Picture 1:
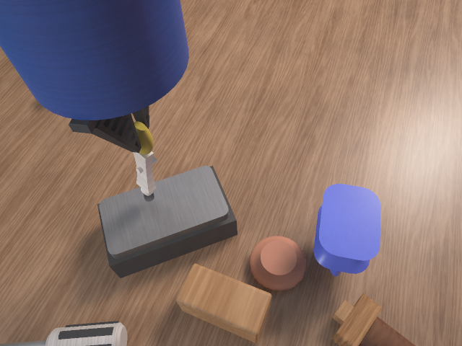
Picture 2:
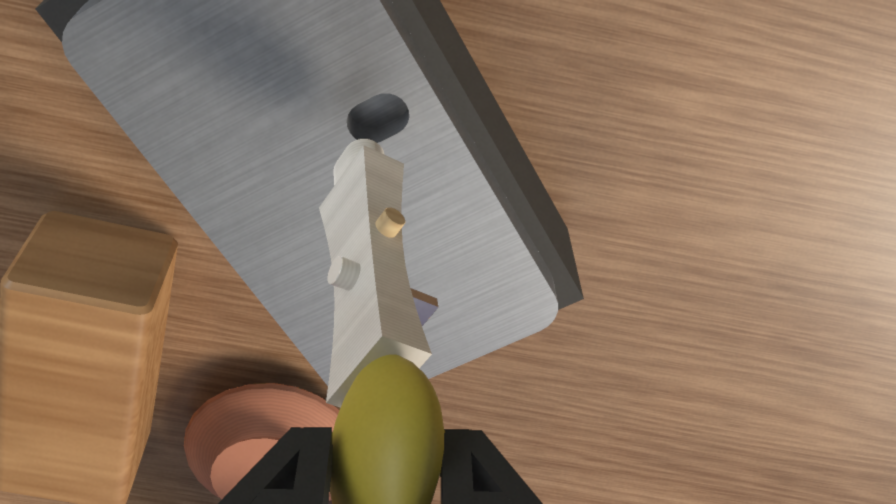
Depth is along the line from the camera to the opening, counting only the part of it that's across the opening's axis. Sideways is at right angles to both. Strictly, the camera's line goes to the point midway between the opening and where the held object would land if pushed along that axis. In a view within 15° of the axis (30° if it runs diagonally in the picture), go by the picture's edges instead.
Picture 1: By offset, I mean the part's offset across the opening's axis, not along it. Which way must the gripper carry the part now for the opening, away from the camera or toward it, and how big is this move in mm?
Away from the camera, 3.5 mm.

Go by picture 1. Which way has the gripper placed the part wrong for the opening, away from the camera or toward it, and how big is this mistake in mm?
Toward the camera, 3.5 mm.

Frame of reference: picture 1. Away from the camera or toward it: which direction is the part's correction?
Away from the camera.

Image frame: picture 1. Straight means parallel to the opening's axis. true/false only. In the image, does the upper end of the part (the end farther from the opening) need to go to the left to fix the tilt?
true

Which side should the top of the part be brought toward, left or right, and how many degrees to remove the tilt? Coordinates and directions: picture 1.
Left, 11°

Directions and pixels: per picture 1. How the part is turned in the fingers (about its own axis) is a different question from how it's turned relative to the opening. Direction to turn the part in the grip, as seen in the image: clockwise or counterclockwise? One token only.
counterclockwise

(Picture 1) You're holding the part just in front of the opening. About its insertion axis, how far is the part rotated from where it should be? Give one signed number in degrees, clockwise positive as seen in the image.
-28°

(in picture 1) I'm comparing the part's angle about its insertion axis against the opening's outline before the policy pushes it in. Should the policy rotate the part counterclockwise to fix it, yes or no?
No.

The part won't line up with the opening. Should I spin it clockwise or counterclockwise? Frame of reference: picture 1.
Spin it 28° clockwise.
